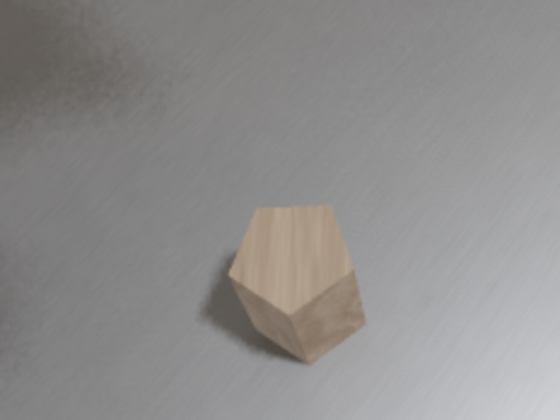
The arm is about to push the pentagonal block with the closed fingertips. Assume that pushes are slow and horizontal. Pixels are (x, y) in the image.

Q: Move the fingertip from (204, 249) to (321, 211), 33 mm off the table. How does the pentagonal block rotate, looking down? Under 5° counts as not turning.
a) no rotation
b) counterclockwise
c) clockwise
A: c
